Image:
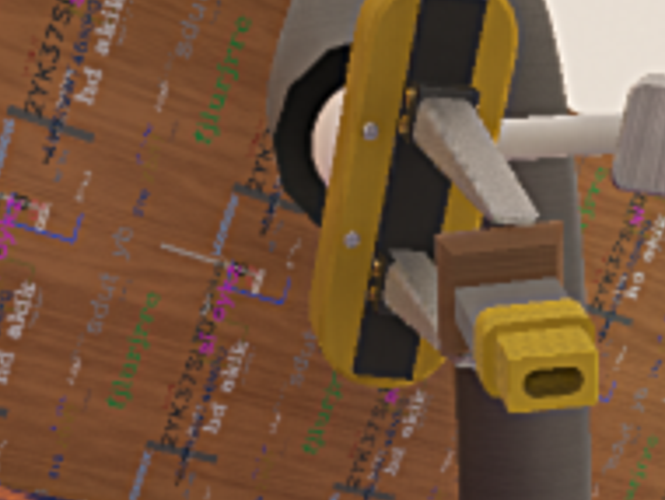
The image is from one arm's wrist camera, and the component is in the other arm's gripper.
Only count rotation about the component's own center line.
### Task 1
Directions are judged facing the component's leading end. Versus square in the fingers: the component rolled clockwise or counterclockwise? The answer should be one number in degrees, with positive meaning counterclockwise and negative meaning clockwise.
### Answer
13
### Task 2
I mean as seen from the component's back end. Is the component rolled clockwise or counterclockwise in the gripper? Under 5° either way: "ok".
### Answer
clockwise
